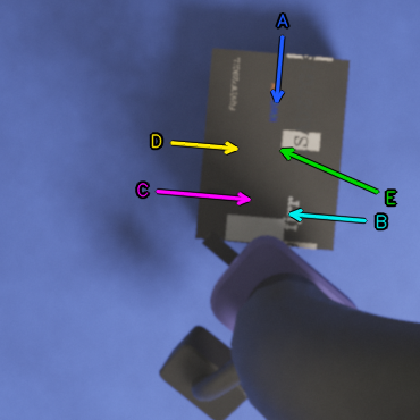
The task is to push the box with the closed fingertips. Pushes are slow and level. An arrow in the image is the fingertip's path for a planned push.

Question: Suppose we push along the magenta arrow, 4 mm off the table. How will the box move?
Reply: It slides, and turns counterclockwise by about 30° (seen from above).
